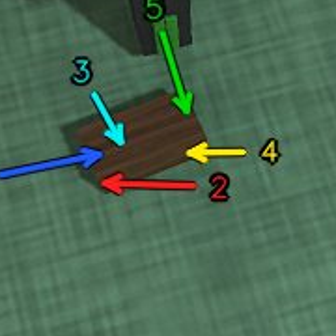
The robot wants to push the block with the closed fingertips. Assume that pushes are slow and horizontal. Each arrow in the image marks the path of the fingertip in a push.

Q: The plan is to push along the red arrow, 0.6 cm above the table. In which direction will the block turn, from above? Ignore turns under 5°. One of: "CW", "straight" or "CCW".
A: CW
